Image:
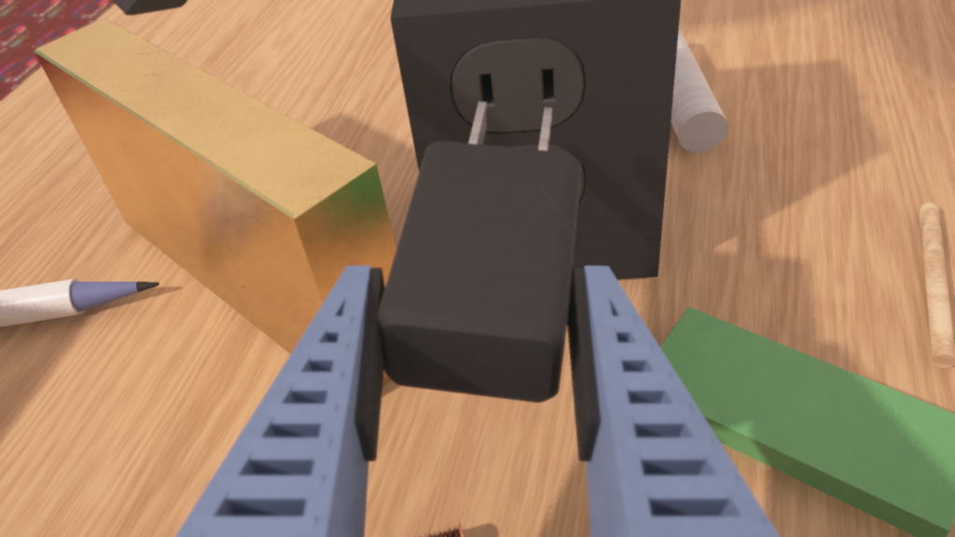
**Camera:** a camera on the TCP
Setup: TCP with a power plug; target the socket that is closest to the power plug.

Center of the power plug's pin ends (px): (515, 116)
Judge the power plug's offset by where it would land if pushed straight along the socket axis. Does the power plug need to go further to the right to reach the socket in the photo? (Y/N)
Y
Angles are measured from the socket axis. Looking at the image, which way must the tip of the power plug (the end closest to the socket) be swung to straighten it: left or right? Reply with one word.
left
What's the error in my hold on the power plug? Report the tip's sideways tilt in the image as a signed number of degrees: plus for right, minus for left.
8.0°
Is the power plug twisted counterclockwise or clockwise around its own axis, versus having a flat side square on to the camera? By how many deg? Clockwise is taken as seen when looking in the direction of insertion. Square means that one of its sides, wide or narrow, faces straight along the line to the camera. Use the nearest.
6.8 deg counterclockwise
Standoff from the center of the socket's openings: 12 mm
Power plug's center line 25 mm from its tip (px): (498, 205)
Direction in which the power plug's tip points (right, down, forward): [0.15, -0.74, 0.66]
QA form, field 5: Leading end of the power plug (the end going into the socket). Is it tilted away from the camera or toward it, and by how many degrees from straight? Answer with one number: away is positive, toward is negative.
-3.5°
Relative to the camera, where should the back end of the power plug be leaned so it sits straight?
Toward the camera
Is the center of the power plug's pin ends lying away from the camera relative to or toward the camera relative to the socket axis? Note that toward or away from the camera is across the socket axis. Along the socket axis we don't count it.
Toward
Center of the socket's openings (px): (517, 88)
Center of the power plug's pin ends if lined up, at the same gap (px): (519, 121)
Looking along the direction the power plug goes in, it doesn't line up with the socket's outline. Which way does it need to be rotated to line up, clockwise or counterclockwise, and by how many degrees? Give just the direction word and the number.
counterclockwise 5.6
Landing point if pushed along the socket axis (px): (513, 83)
